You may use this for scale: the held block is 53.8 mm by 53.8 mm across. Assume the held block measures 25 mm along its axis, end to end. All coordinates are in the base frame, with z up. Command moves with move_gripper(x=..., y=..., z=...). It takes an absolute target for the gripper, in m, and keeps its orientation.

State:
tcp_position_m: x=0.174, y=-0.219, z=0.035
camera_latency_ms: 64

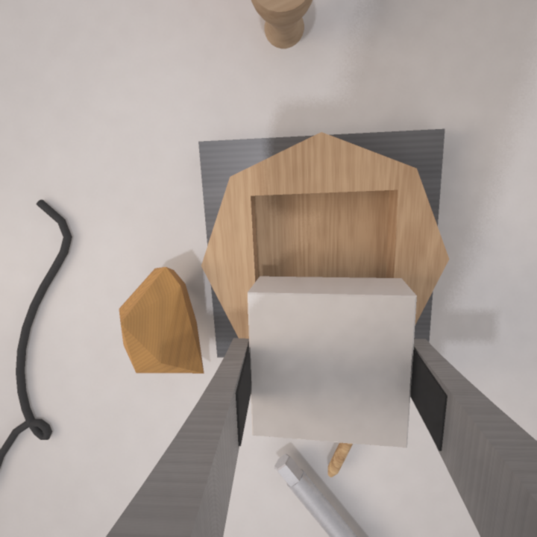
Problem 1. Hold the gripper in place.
move_gripper(x=0.174, y=-0.219, z=0.035)
